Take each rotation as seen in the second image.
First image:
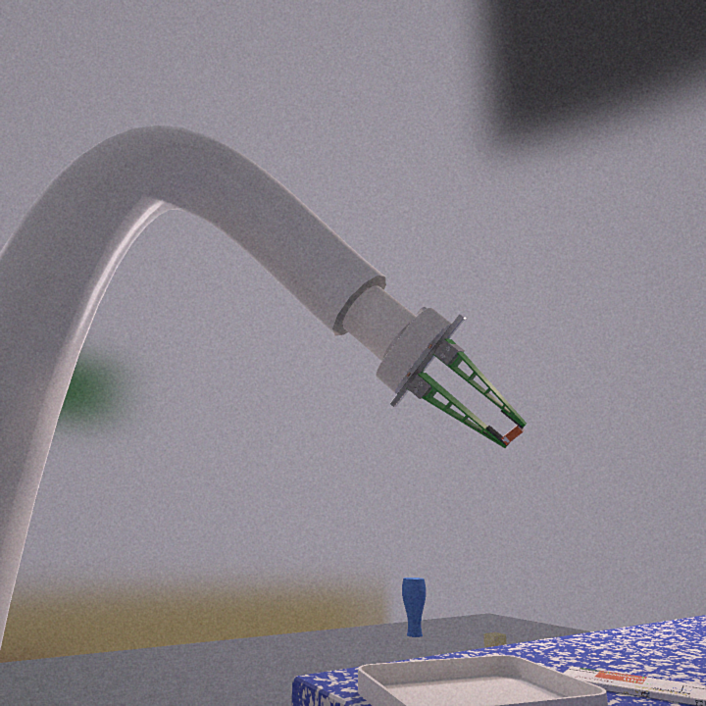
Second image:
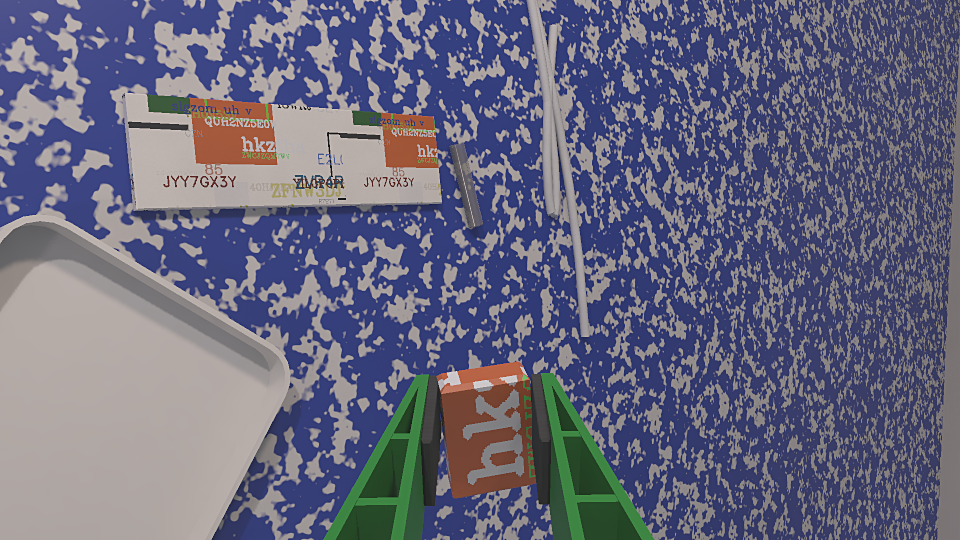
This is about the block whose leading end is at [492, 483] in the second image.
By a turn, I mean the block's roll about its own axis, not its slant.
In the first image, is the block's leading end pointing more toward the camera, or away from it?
toward

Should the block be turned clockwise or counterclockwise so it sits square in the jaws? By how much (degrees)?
10 degrees clockwise

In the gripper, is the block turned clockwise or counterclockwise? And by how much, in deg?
10 degrees counterclockwise

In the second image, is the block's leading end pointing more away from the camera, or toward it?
away
